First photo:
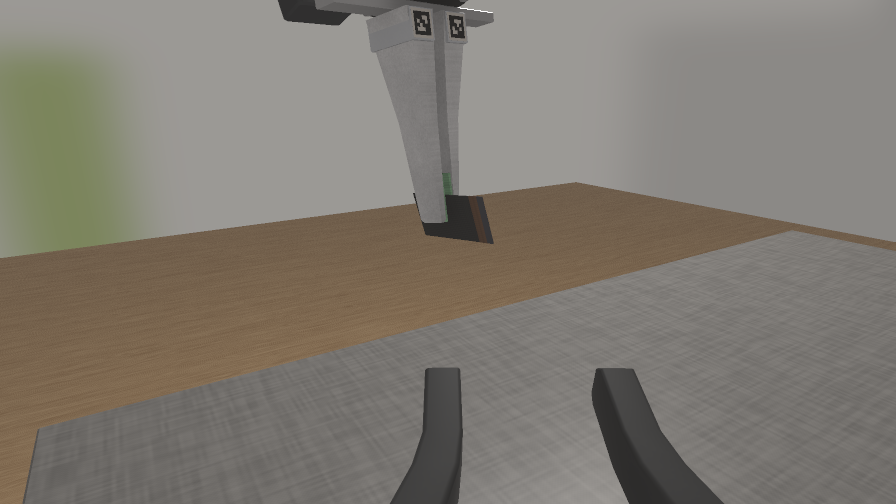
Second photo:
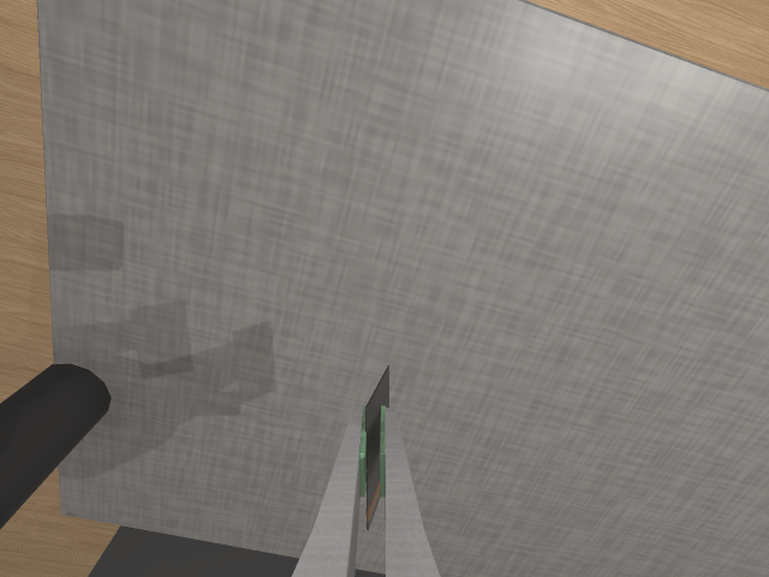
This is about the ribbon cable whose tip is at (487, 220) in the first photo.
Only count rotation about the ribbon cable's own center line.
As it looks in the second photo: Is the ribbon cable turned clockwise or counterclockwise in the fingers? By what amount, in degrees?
Clockwise, 16°
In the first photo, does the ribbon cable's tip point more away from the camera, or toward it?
Toward
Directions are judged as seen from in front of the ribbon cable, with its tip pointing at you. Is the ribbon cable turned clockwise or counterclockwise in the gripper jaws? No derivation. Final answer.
Counterclockwise
